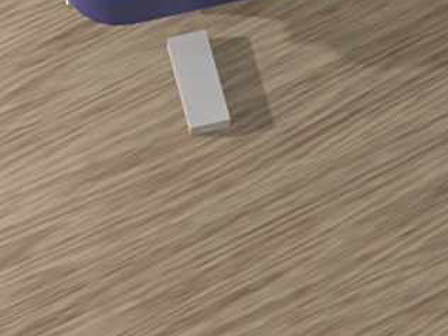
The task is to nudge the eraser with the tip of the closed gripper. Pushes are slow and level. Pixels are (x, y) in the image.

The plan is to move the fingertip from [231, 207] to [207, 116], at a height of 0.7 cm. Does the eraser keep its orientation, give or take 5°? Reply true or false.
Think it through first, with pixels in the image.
In the image, it goes mostly up.
The center of mass is at [198, 82].
The push's line passes through the center of mass.
Pushing up, through the center of mass, slides it with almost no turn.
Answer: true
